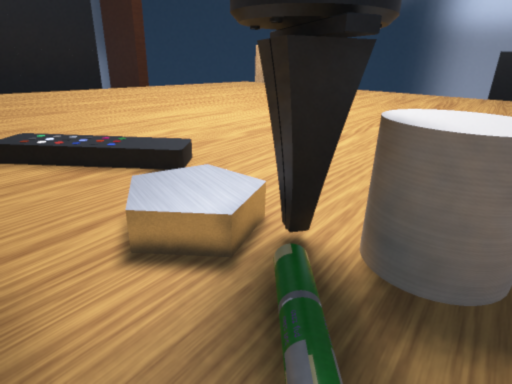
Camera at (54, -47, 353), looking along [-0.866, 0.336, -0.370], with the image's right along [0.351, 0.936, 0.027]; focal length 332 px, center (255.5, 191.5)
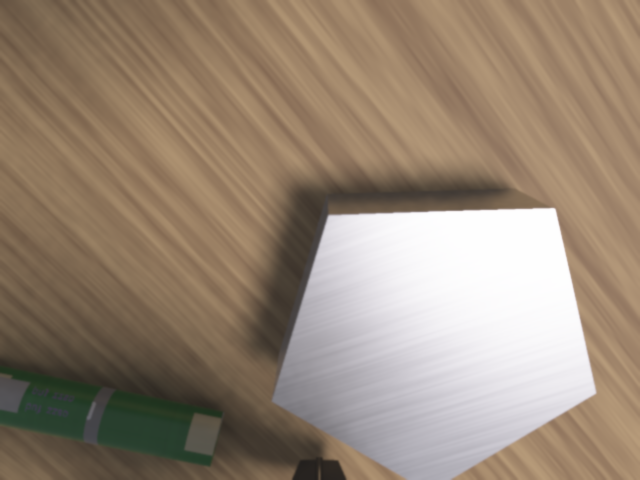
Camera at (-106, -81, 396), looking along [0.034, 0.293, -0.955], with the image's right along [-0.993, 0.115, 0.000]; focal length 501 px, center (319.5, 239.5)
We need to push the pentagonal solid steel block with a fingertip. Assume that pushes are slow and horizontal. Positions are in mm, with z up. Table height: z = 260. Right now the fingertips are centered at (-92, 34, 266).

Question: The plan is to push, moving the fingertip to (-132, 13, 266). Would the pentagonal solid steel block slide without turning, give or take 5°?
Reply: No
